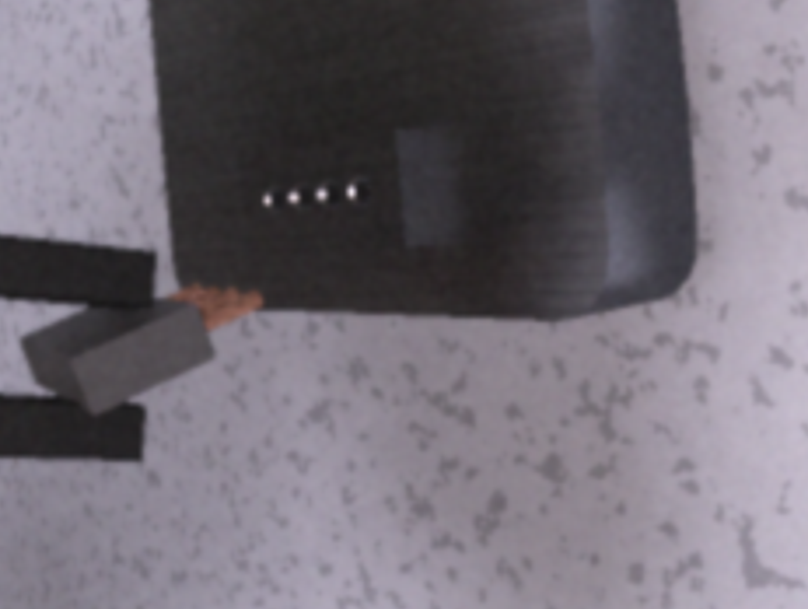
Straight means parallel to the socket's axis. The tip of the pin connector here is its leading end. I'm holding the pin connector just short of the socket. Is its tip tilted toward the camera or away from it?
Toward the camera.

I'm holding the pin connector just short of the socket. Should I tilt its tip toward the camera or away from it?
Away from the camera.

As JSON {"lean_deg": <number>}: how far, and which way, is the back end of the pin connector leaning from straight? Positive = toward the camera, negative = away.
{"lean_deg": -13}

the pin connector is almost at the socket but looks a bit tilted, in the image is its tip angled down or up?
its tip is angled up.

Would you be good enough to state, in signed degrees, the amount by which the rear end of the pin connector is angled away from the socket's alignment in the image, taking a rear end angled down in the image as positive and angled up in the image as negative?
+16°

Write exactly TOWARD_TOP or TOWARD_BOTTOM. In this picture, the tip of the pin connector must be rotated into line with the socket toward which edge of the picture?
TOWARD_BOTTOM

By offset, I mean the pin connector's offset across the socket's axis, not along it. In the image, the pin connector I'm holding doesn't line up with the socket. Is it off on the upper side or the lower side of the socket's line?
lower
